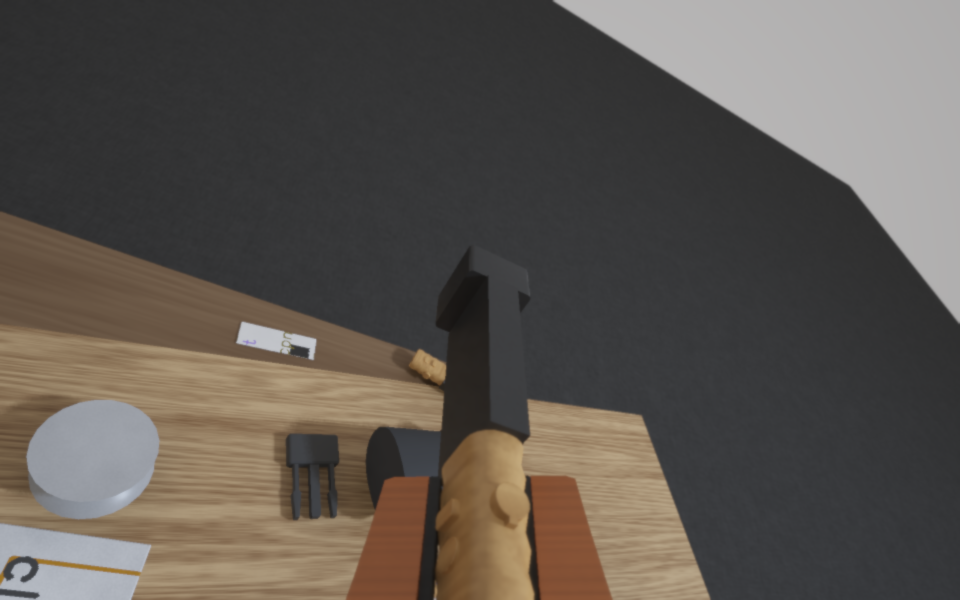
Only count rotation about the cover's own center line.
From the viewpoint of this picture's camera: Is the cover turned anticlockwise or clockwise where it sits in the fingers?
clockwise
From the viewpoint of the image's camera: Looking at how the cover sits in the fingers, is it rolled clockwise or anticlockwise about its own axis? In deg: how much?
30 degrees clockwise
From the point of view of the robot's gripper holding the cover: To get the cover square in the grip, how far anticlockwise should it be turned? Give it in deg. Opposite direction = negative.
+30
